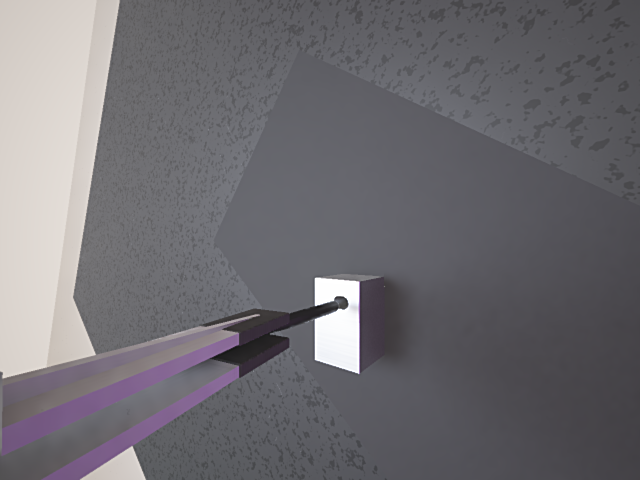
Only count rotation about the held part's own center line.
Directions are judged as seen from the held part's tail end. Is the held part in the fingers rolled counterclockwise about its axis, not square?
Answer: Yes
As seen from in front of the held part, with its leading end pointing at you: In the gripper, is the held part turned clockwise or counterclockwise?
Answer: Clockwise
